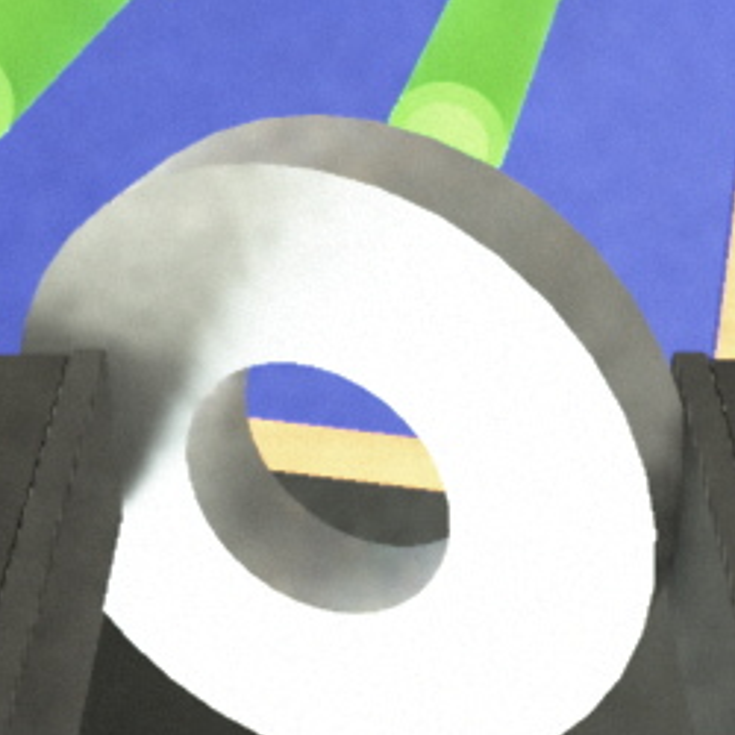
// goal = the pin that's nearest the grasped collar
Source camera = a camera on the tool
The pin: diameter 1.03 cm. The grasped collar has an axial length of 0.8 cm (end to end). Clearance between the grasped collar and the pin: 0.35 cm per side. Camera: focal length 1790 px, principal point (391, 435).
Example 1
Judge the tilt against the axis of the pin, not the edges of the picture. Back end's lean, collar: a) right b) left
b

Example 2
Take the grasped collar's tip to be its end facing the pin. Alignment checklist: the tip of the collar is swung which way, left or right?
right

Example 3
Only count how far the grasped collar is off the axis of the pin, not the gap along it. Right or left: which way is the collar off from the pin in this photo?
It's off to the right.

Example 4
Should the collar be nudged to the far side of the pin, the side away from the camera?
Yes

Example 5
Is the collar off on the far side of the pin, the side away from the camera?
No

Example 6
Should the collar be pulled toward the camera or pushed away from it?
pushed
